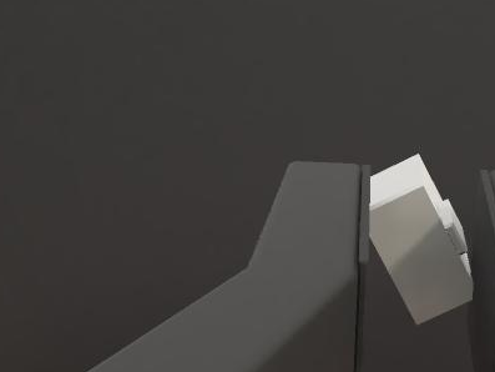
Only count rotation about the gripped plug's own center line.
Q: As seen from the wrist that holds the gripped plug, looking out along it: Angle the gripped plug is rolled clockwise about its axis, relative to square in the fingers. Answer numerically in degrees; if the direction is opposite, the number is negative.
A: -29
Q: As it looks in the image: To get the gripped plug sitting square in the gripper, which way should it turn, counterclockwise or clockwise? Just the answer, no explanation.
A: clockwise
